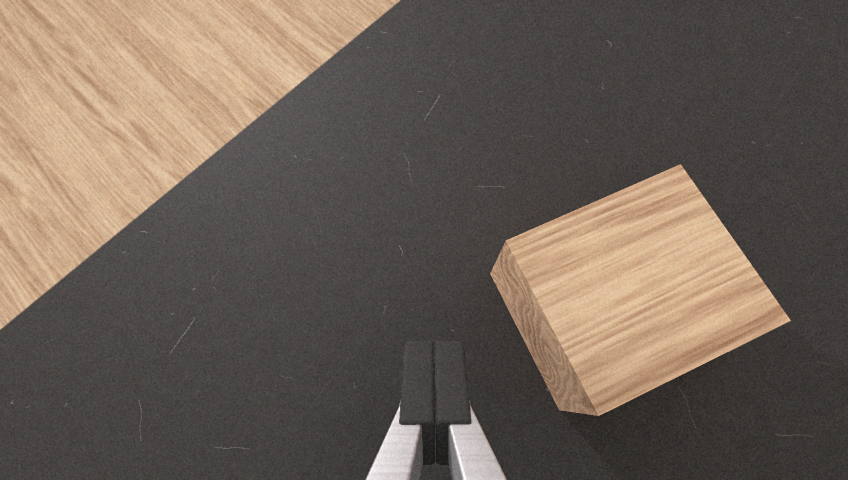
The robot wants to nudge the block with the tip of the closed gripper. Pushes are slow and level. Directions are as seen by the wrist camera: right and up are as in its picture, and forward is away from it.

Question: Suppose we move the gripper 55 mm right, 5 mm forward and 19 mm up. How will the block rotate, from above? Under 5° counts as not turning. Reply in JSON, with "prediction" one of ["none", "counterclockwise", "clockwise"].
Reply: {"prediction": "none"}
